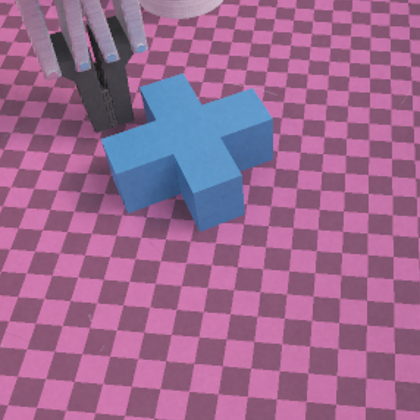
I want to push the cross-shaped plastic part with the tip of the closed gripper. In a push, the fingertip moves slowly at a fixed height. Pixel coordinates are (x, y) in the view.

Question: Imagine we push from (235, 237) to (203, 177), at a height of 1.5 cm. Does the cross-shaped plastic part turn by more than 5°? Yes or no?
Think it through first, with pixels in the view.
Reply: In the view, it goes mostly up.
The center of mass is at (191, 149).
The push's line passes through the center of mass.
Pushing up, through the center of mass, slides it with almost no turn.
Answer: No
